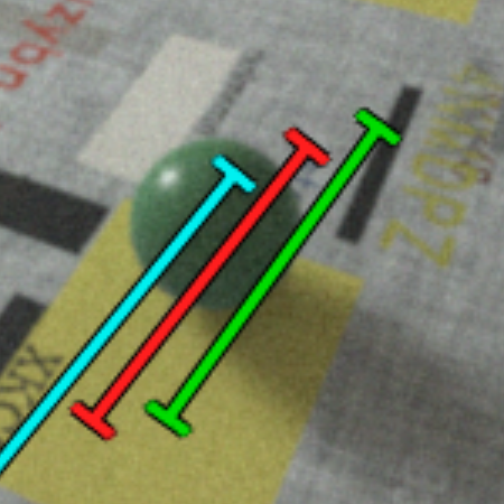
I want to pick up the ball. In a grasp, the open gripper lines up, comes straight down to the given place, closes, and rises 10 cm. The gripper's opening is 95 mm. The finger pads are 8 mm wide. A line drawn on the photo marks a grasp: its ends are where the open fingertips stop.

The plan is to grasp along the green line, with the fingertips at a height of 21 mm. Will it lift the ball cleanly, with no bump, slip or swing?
No.
